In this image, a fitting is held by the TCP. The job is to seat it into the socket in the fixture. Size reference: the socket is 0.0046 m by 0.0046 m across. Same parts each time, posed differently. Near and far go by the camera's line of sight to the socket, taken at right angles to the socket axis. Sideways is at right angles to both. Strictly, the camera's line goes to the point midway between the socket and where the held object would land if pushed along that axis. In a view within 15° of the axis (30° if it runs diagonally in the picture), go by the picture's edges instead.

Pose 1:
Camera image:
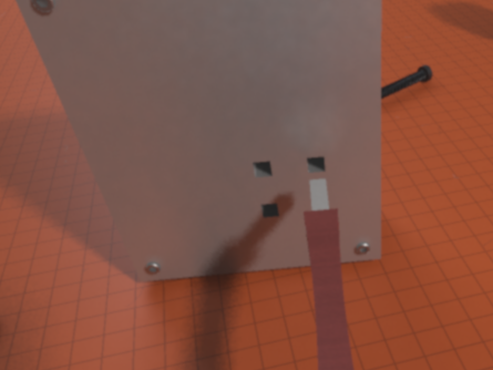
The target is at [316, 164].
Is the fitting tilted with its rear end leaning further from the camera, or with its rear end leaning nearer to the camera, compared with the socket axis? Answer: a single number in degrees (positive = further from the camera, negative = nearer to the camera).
0

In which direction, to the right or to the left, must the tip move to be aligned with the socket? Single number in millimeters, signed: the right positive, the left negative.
0

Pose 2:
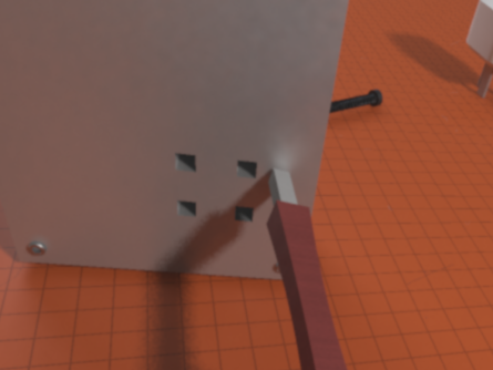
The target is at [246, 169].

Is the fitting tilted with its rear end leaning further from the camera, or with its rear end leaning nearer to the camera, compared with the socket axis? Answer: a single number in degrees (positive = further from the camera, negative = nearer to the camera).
2

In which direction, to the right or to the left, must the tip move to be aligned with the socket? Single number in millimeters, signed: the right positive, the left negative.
-8

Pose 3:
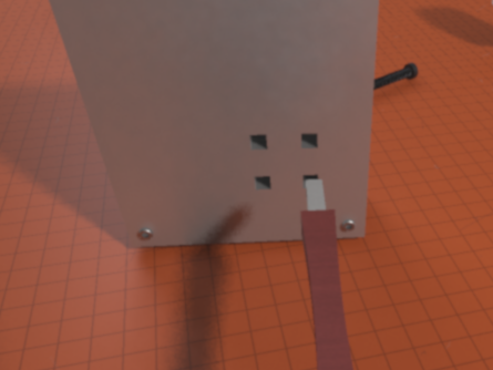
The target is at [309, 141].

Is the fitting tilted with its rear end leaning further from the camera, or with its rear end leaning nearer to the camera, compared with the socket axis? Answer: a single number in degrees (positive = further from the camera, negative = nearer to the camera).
0

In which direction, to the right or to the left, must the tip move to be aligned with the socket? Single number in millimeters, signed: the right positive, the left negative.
0

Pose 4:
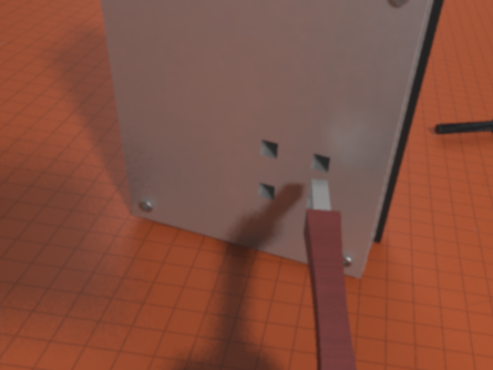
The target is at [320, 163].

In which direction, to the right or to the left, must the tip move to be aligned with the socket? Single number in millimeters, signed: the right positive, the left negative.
-2

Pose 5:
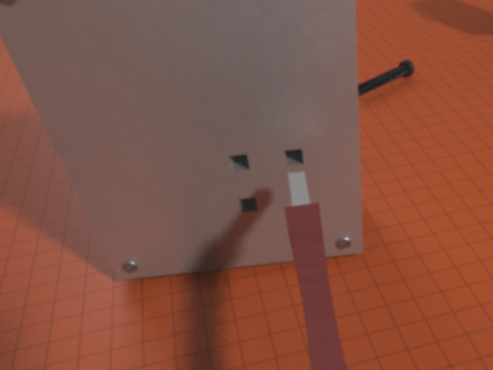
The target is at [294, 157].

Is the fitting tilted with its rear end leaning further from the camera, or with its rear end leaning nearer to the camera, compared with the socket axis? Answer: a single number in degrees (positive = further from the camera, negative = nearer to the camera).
2

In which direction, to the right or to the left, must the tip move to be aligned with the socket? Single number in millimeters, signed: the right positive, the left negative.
0

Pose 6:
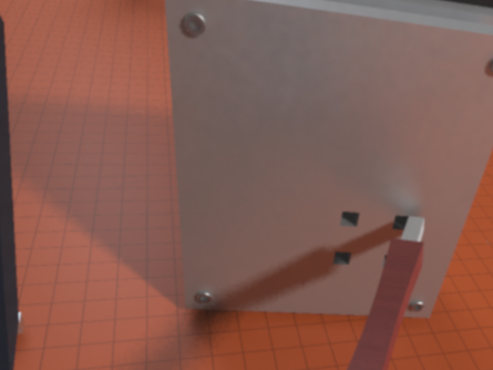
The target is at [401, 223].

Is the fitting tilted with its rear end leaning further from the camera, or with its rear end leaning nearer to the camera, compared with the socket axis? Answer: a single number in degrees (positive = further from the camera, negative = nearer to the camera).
-14

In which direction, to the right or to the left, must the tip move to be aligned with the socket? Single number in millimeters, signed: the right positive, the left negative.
-4

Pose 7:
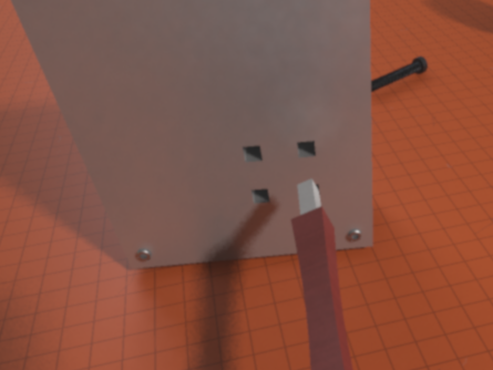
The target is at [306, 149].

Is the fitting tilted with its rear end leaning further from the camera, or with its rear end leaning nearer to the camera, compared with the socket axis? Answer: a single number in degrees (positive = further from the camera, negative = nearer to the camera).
0

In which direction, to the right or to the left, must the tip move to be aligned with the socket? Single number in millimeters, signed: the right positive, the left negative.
0
